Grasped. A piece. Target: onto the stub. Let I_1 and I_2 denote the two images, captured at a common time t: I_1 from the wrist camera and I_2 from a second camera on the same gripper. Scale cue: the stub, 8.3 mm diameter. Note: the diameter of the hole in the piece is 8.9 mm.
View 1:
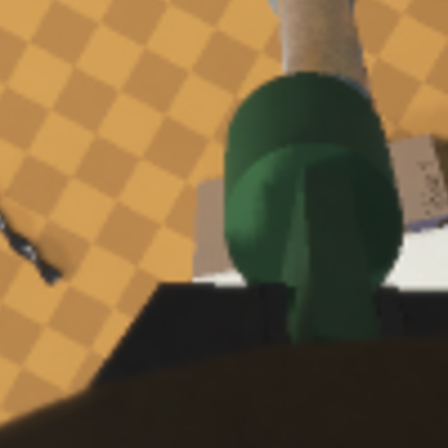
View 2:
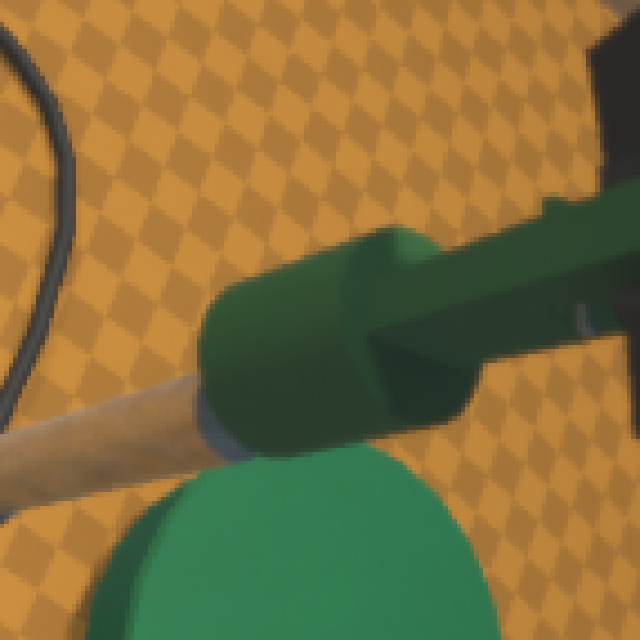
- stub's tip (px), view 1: x=331, y=115
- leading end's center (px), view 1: x=305, y=148
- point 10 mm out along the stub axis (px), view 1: x=336, y=151
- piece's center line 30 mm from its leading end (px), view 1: x=319, y=283
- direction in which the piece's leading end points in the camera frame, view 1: [0.05, -0.18, 0.98]
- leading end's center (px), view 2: x=266, y=369
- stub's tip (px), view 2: x=233, y=413
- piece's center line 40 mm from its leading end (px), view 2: x=618, y=266
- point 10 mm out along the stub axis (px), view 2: x=303, y=395
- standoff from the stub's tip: 6 mm
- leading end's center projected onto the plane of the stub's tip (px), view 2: x=222, y=382
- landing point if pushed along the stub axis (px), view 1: x=303, y=125
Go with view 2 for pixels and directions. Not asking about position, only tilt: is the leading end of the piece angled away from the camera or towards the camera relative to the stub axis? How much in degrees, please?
0°
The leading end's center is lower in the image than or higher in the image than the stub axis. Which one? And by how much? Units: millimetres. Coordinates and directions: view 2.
higher, 3 mm
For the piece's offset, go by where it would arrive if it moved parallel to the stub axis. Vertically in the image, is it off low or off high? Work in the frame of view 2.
High
